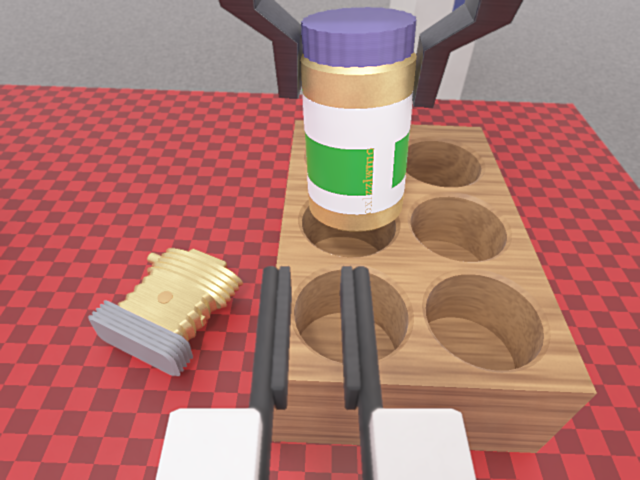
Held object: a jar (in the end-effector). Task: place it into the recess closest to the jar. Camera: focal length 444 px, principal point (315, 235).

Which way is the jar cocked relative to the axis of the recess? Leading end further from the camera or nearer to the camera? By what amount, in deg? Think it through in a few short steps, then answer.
If it were straight, the jar would be seen about 49° from end-on
It's seen about 56° from end-on
Its tail end leans 56 - 49 = 7° further from the camera, so its leading end points nearer to the camera
So: 7 deg nearer

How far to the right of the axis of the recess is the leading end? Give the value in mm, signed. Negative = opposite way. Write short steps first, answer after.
Leading end at (355, 206), recess at (349, 219)
Gap along the axis ≈ 10.7 mm
Pushed straight in, it lands at (353, 221)
Its miss has a component of 4.7 px to the right
Scale that way ≈ 1.87 px/mm
Offset = 4.7 / 1.87 = 2.5 mm
So: 2.5

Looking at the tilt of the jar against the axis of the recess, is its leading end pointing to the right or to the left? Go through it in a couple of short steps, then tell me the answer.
Leading end at (355, 206)
50 mm back along its center line: (356, 113)
If it were straight, that would be at (365, 119)
The difference has a component of 8.8 px to the left
At about 2.25 px/mm, that's 8.8 / 2.25 = 3.9 mm
Its tail end leans asin(3.9 / 50) = 4° that way, so its leading end points to the right
So: right

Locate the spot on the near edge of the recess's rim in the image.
(345, 254)

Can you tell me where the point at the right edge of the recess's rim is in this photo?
(396, 224)

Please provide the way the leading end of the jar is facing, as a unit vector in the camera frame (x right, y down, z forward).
[0.04, 0.79, 0.61]
